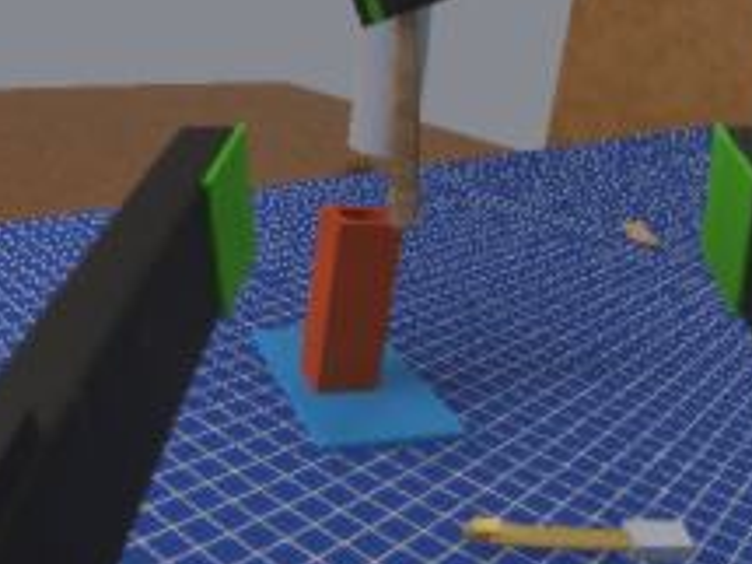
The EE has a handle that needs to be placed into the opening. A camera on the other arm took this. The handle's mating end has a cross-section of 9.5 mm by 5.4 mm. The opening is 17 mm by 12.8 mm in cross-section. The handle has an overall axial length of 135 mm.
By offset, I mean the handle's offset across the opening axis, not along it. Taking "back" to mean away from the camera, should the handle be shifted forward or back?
back

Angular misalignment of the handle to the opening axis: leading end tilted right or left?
right

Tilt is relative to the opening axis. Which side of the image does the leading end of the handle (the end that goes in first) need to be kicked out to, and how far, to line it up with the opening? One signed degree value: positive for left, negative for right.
8°

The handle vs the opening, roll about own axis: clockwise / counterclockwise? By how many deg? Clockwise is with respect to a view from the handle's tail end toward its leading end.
Can't tell exactly from this view: somewhere between 54° clockwise and 1° clockwise. A closer look or another angle would help.

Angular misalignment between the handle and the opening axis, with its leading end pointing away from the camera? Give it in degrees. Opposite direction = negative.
-15
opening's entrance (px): (362, 214)
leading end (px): (403, 229)
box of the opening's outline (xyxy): [336, 208, 387, 220]
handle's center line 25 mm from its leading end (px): (404, 148)
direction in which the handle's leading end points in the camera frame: [-0.01, 1.00, -0.05]
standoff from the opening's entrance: 0.7 mm
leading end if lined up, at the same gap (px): (362, 212)
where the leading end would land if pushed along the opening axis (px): (402, 231)
